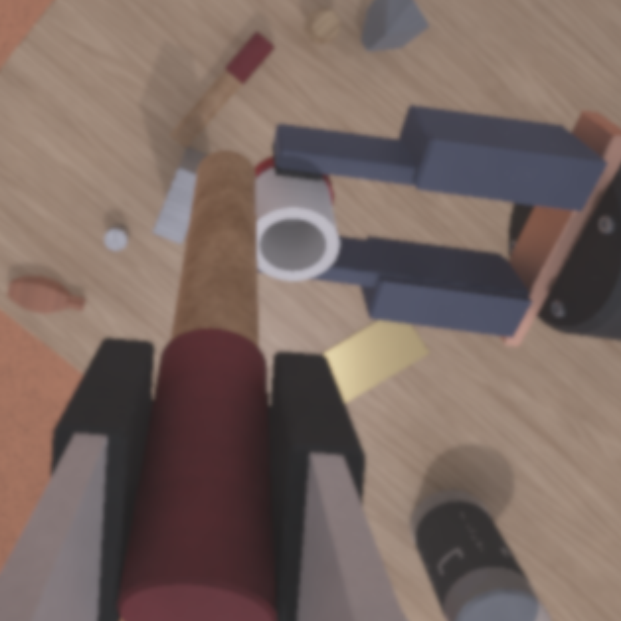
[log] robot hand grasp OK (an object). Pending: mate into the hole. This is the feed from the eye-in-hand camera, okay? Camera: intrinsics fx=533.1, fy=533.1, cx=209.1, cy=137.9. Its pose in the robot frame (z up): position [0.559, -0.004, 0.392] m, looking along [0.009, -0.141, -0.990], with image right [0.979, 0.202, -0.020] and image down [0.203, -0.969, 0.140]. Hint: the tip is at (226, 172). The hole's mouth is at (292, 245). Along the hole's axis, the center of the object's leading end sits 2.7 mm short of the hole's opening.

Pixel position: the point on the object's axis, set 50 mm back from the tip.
(216, 313)

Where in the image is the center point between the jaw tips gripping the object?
(208, 426)

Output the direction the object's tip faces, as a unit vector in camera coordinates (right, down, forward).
[0.06, -0.48, 0.88]

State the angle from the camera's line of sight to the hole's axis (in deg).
38 degrees

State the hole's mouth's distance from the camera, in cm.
16.3 cm

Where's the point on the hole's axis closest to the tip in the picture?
(293, 251)

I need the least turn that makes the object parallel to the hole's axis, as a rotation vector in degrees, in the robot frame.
[-1, -1, -1]

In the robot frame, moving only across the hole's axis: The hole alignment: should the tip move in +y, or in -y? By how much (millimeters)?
-y, 20.4 mm

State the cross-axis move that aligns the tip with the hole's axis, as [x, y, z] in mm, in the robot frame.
[24.3, -20.4, -7.2]

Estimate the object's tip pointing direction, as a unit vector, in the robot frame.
[-0.03, 0.35, -0.93]

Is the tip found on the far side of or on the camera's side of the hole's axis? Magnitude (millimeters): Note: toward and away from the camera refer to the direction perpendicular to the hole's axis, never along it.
Camera's side, 26.6 mm

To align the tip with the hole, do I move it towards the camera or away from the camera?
Away

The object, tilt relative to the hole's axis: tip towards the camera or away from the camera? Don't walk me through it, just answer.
Towards
